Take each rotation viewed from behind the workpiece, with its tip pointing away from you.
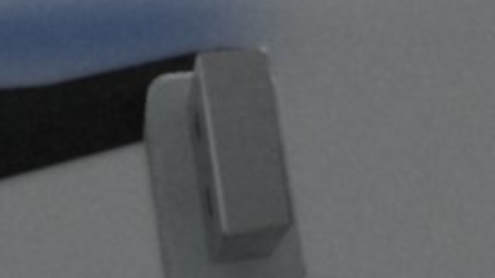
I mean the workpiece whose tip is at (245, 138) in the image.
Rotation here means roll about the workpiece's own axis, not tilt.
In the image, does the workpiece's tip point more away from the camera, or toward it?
toward
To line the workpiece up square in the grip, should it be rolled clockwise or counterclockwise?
clockwise
